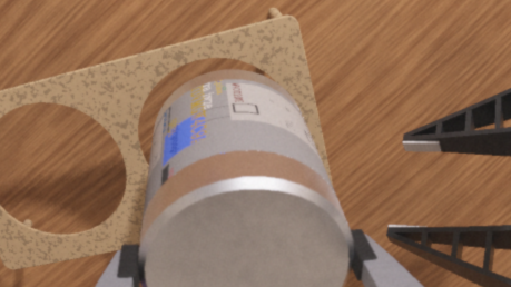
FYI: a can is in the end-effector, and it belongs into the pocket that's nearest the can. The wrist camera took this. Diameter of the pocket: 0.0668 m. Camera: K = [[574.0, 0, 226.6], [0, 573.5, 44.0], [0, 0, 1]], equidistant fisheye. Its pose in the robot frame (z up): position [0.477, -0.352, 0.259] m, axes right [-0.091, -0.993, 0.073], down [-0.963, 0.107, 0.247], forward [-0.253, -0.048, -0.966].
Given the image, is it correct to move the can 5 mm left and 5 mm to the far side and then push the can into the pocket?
Not yet. Swing the can's rear end 3° to the near side, pivoting on its leading end. Then make that move, and guide it straight in.
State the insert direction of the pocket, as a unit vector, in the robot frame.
[0.00, 0.00, -1.00]
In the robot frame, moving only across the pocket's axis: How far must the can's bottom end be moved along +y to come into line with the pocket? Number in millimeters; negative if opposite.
4
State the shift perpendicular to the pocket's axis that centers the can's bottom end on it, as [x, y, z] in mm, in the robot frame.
[-5.4, 4.3, 0.0]
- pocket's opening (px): (216, 133)
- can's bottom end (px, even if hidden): (229, 138)
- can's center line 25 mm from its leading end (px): (233, 171)
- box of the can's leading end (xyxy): [158, 73, 299, 197]
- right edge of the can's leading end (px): (298, 127)
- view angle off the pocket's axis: 23°
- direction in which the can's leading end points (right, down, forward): [-0.06, -0.31, 0.95]
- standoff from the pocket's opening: 19 mm
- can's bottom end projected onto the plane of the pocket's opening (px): (225, 120)
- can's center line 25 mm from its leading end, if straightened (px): (234, 167)
